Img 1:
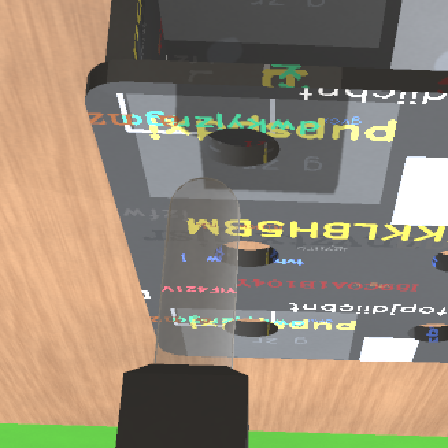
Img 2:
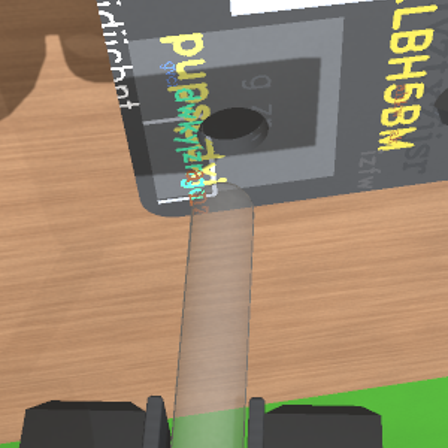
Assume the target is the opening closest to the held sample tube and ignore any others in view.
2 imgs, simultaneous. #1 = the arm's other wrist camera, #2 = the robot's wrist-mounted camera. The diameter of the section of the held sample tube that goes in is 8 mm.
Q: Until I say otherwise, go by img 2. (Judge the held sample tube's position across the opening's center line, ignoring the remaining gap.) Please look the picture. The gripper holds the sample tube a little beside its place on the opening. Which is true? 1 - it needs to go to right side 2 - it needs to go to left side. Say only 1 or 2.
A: 1
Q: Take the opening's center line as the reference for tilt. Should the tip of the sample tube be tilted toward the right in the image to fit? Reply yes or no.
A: no
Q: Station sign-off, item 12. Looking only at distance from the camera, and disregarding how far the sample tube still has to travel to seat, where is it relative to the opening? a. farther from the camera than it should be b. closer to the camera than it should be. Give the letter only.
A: a
